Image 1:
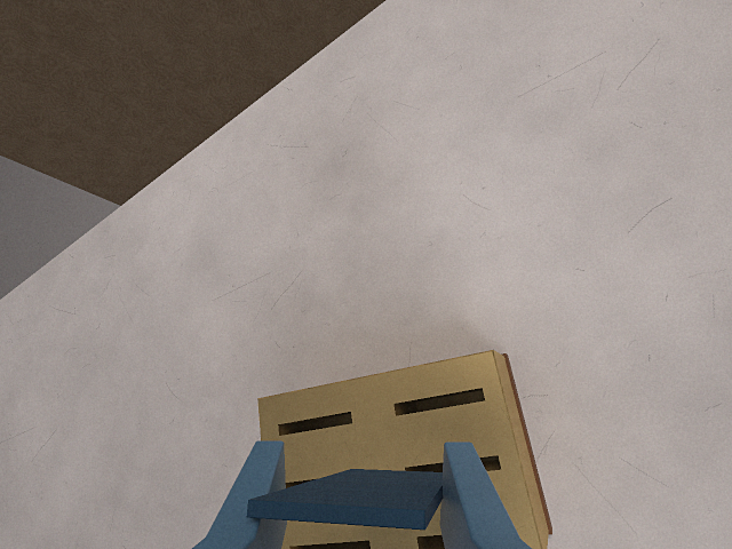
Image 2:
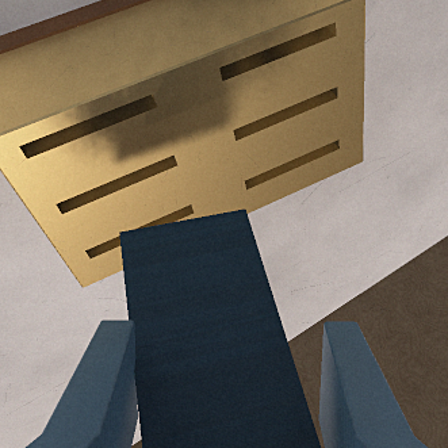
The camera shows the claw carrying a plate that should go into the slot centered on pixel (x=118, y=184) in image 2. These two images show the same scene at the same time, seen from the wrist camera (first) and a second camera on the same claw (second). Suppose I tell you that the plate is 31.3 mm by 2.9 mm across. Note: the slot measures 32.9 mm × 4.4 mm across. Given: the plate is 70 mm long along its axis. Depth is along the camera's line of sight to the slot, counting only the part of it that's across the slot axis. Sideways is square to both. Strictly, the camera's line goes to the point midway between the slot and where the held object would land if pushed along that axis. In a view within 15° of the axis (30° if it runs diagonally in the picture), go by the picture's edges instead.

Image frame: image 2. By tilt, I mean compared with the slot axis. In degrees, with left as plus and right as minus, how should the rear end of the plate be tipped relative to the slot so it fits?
-10°

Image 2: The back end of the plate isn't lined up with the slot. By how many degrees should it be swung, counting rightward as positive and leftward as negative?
+10°

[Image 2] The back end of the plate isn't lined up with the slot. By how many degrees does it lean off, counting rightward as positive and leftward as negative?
-10°

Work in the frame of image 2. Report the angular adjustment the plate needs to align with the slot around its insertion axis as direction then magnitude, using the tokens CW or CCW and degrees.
CCW 10

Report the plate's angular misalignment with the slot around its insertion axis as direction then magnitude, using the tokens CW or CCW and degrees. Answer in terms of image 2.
CW 10

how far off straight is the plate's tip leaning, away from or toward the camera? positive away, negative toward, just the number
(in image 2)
-3°

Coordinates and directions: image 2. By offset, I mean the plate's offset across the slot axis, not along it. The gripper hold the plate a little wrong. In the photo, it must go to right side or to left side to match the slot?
Left side

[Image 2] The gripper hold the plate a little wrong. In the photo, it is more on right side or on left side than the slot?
Right side
